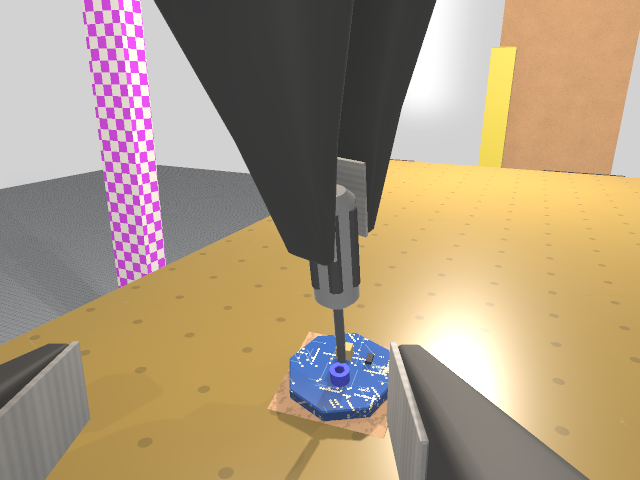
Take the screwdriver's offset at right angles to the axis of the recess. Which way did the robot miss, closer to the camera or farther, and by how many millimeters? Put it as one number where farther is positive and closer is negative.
+1.8 mm
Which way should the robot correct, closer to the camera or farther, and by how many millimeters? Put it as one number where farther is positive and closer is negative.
-1.8 mm
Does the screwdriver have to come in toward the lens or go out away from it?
in
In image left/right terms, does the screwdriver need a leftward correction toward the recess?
Yes
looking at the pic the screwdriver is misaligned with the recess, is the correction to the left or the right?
to the left
